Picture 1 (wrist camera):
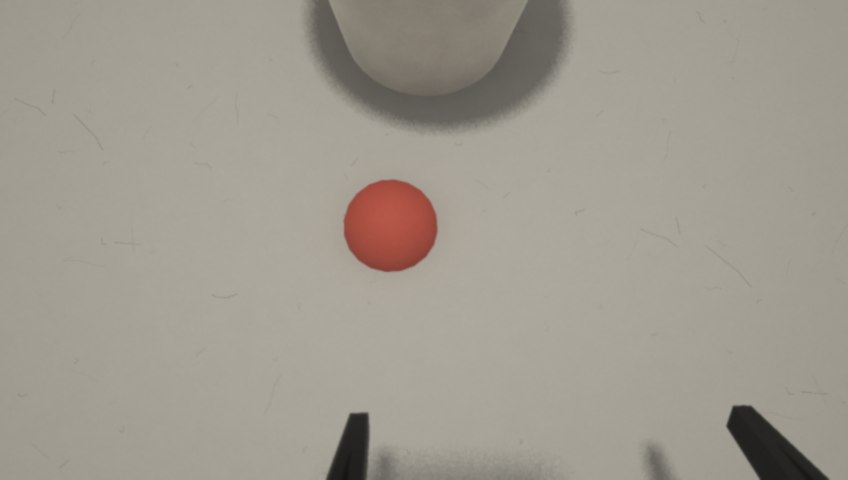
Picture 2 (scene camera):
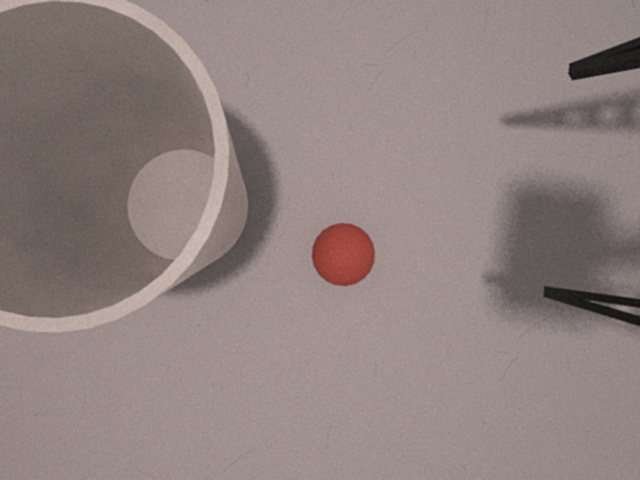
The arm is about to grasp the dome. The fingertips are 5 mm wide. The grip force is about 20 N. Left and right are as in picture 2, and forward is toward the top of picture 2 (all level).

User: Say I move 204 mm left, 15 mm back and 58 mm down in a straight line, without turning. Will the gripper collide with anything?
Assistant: Yes.
